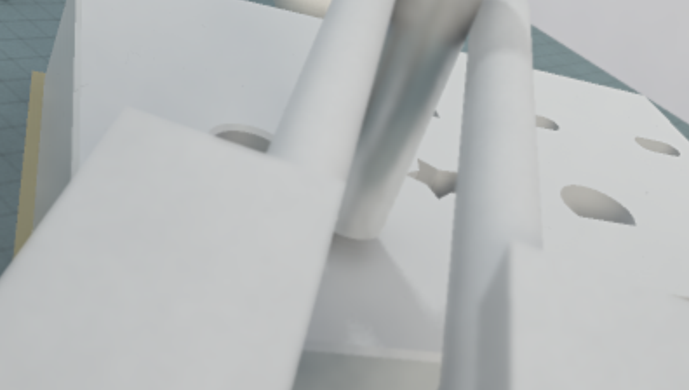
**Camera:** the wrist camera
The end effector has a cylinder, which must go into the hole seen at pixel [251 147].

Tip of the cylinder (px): (346, 216)
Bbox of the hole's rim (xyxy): [212, 126, 289, 168]
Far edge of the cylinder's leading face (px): (351, 198)
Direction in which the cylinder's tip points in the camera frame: [-0.38, 0.88, 0.29]
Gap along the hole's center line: 2.9 mm
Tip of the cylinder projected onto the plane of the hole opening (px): (340, 230)
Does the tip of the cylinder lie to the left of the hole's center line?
No
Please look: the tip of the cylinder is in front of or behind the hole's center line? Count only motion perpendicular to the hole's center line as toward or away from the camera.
In front
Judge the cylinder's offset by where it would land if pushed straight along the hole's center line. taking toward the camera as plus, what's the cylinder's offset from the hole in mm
+16.8 mm
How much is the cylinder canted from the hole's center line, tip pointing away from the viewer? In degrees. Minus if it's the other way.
0
